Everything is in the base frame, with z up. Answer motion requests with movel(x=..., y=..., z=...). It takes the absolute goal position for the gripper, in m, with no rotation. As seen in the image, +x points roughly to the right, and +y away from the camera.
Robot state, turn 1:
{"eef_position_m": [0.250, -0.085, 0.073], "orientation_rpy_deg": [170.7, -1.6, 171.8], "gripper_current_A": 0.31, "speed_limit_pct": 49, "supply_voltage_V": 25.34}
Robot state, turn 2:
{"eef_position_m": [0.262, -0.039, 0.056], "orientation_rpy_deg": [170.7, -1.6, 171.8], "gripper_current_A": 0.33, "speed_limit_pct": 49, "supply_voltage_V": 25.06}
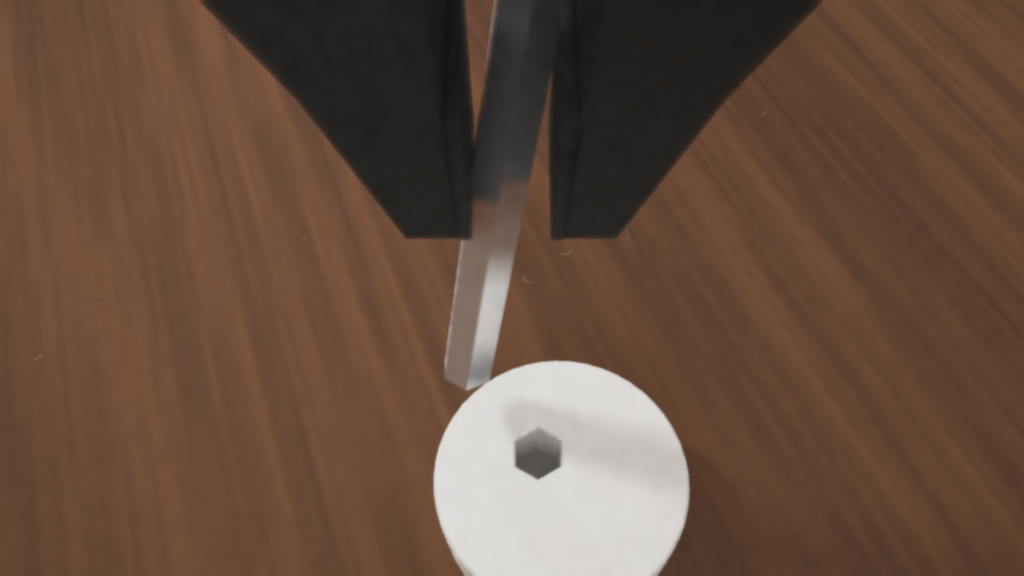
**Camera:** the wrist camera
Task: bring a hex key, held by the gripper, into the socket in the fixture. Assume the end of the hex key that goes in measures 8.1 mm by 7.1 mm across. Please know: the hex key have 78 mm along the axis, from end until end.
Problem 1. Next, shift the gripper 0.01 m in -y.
movel(x=0.262, y=-0.049, z=0.056)
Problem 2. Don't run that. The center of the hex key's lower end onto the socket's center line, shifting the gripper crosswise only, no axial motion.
movel(x=0.272, y=-0.051, z=0.056)
